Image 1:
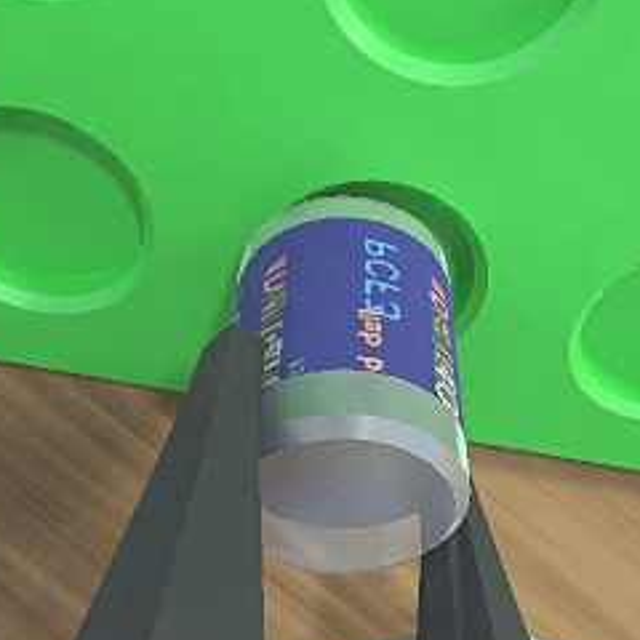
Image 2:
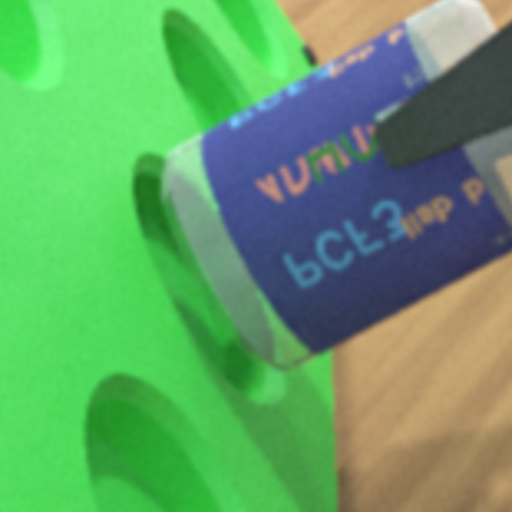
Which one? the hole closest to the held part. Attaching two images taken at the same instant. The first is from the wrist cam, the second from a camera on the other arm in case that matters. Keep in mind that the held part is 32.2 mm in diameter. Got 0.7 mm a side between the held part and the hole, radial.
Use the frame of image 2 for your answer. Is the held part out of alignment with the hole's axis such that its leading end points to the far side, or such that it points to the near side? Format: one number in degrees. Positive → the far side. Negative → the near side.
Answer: -3
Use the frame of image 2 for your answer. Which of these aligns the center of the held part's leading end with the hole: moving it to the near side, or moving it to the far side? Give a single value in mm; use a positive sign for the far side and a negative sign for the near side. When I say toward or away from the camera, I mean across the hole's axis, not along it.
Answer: 5.6
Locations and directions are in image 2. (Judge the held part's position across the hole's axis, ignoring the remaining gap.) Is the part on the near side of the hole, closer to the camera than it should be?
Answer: Yes
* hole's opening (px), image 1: (370,283)
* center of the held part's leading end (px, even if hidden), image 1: (343,275)
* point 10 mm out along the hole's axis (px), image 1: (368,323)
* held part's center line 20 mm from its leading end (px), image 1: (343,366)
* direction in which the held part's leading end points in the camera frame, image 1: [0.00, -0.76, 0.65]
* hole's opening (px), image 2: (211,276)
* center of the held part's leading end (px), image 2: (219,267)
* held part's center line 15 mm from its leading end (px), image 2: (319,212)
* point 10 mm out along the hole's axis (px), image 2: (275,241)
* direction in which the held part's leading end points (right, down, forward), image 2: [-0.87, 0.48, 0.10]
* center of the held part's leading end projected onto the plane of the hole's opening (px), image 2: (197,278)
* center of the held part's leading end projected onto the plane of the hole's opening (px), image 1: (344,263)
